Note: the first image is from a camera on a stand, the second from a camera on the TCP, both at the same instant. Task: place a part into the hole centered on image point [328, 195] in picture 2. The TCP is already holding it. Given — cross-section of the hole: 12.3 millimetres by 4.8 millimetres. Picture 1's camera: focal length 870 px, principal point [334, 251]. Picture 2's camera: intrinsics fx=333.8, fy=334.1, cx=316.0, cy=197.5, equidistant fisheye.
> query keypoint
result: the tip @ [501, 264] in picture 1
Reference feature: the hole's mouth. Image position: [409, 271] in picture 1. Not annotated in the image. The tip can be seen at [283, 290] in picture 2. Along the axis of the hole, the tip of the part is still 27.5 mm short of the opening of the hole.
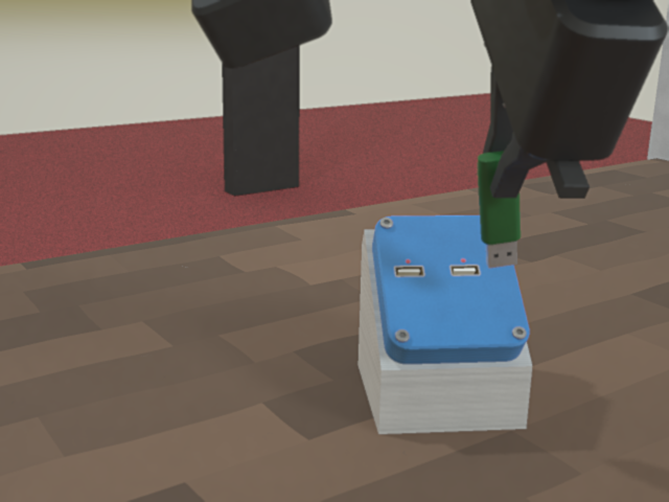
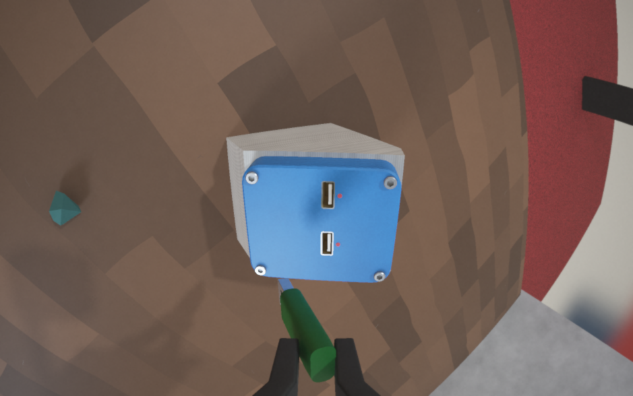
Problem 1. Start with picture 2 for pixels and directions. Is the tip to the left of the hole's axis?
Yes
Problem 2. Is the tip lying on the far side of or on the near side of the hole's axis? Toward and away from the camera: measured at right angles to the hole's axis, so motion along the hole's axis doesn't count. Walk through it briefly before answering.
Picture 2: tip at [283, 290], hole at [328, 195]
Picture 1: tip at [501, 264], hole at [409, 271]
Let g be the gap along the axis, d the offset away from picture 2's camera, and s the offset to the right in picture 2
s ≈ -10.0 mm
In picture 2 it looks 42.4 mm out along the axis: 0.42 g + 0.91 d + 0.07 s = 42.4
In picture 1 it looks 12.1 mm out along the axis: 0.6 g + 0.11 d + 0.8 s = 12.1
Solving: g = 27.1 mm, d = 34.8 mm
Answer: Far side
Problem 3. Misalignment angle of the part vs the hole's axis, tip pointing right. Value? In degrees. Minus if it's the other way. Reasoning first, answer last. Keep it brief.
Tip at [283, 290]
30 mm back along its center line: [304, 331]
If it were straight, that would be at [269, 343]
The difference has a component of 31.7 px right
At about 2.85 px/mm, that's 31.7 / 2.85 = 11.1 mm
Its back end leans asin(11.1 / 30) = 22° that way, so its tip points left
Answer: -22
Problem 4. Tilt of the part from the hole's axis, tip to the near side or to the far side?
Far side
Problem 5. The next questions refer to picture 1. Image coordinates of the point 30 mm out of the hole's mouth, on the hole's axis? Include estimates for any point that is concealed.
[419, 229]
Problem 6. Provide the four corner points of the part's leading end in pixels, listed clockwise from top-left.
[486, 263], [515, 259], [517, 264], [488, 268]
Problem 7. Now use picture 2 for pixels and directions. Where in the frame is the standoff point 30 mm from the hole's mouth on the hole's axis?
[323, 229]
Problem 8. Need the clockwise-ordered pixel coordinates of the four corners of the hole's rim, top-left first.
[322, 182], [333, 182], [333, 207], [322, 207]
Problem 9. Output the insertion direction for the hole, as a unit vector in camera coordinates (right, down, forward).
[0.09, -0.42, 0.90]
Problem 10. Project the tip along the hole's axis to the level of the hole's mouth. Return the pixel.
[293, 254]
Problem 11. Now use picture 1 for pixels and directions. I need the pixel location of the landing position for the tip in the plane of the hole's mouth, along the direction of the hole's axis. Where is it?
[487, 300]
